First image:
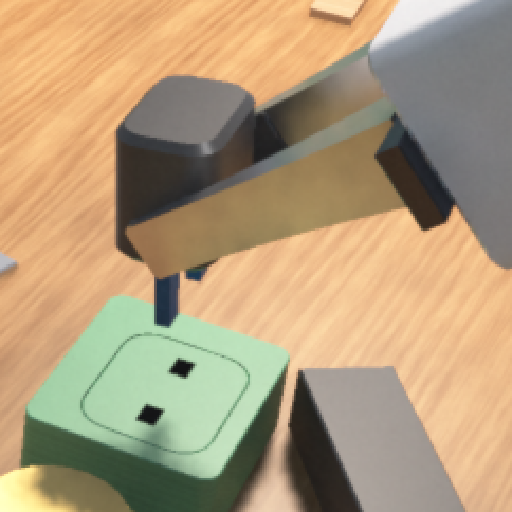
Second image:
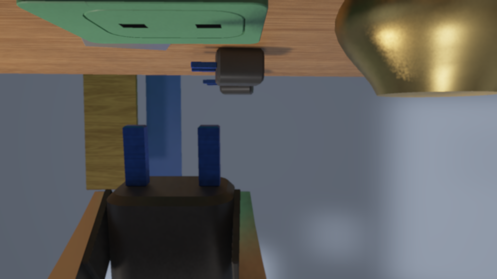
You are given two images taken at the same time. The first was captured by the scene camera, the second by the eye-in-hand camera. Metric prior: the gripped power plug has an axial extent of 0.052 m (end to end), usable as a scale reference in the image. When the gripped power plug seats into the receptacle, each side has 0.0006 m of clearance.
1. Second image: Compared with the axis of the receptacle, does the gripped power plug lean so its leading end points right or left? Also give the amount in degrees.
left, 1°
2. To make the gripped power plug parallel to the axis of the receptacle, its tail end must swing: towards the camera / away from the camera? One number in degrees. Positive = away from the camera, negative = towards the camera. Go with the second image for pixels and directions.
-6
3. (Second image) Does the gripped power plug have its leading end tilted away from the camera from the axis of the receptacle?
no
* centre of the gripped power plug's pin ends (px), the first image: (181,297)
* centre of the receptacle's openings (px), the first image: (166,391)
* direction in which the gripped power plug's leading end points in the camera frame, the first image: [0.04, 0.88, 0.48]
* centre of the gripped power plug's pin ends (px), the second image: (172,125)
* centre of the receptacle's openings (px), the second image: (171,26)
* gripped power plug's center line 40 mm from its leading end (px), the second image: (176,251)
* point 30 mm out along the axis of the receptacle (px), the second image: (172,127)
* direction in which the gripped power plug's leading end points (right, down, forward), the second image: [0.00, -0.99, -0.17]
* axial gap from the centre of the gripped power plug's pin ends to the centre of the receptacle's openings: 29 mm
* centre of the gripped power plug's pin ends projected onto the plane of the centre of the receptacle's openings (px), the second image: (170,25)
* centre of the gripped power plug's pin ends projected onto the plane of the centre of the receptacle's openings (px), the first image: (168,391)
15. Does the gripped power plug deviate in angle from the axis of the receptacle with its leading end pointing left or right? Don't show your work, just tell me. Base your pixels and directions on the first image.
right
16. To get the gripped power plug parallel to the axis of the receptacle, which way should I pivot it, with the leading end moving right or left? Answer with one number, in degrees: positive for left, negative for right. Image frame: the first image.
6
